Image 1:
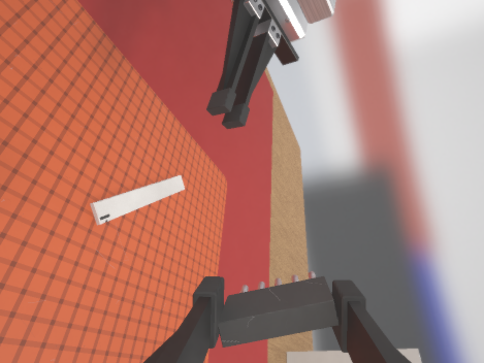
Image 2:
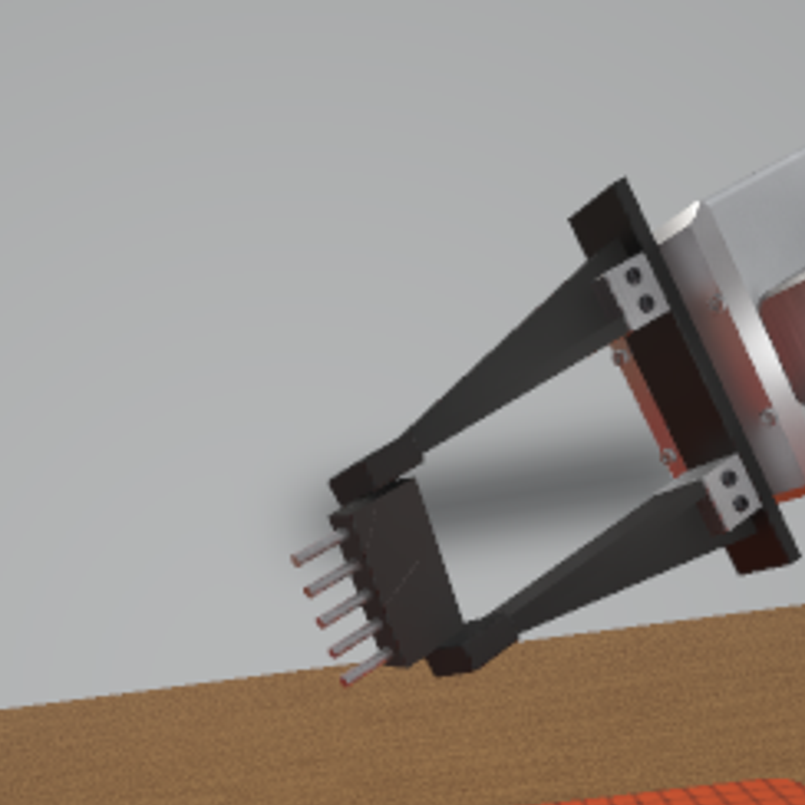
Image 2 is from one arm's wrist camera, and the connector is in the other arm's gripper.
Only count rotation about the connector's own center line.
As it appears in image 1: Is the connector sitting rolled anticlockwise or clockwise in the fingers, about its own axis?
Anticlockwise
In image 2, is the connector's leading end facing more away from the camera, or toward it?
Toward
